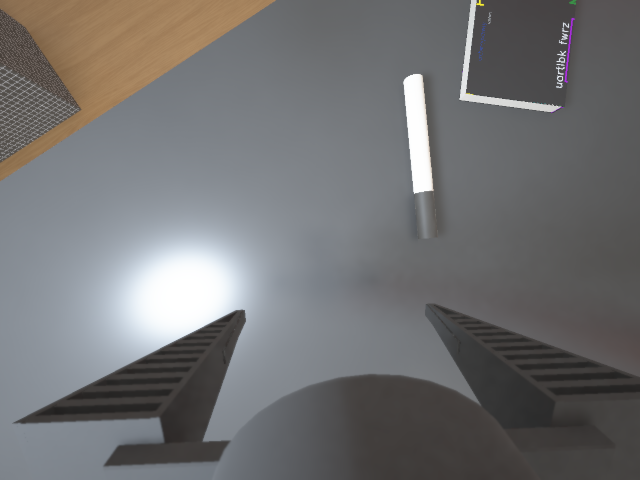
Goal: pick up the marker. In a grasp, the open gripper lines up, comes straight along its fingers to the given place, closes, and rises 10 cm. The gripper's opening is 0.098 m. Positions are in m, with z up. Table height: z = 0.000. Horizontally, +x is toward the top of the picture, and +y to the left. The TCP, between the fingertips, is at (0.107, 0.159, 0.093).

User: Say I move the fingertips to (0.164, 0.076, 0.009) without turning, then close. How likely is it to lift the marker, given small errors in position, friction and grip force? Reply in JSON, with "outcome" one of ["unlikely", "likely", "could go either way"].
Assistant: {"outcome": "likely"}

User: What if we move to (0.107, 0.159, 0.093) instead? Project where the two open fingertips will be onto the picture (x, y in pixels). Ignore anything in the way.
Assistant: (245, 315) and (425, 309)
